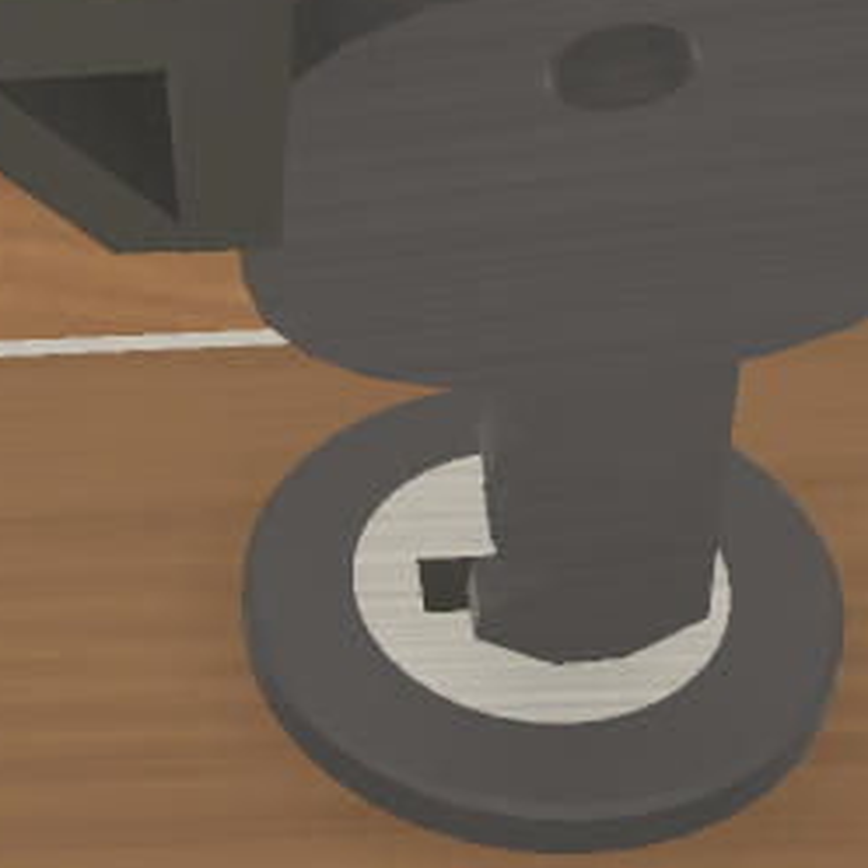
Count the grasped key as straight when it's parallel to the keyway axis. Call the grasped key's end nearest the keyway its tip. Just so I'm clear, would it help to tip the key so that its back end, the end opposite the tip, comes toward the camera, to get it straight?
No

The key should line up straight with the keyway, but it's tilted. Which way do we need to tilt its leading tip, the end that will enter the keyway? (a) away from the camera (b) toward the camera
b

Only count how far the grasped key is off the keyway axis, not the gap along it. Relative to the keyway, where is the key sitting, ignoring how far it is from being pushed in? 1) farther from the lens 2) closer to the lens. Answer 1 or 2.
2

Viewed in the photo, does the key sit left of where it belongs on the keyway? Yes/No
No

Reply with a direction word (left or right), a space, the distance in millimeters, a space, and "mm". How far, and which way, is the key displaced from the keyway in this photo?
right 1.9 mm

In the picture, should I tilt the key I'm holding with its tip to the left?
Yes
